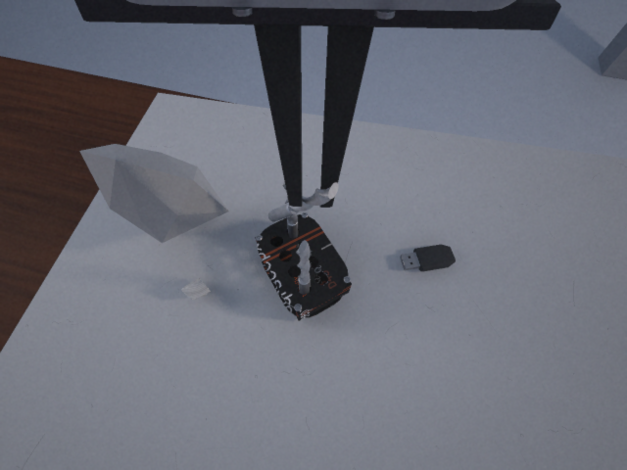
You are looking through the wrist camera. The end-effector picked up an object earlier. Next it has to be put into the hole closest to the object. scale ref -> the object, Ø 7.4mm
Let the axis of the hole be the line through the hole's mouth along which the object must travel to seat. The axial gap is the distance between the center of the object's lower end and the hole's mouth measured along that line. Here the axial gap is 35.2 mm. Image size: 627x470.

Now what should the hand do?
Tilt the object's rear end 16° left and 27° to the far side, pivoting on its lower end. Move the object 0.1 cm left. Then push it straight in.

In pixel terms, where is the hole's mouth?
(276, 240)

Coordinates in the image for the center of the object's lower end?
(273, 216)

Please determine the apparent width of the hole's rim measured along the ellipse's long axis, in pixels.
13

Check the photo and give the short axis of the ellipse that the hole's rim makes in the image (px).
11

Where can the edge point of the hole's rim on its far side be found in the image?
(275, 235)

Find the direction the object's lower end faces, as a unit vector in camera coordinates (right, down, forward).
[-0.37, 0.08, 0.93]

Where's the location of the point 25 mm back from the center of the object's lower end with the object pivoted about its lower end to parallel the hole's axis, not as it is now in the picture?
(269, 193)

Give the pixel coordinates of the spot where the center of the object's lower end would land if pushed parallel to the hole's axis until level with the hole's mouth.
(278, 240)
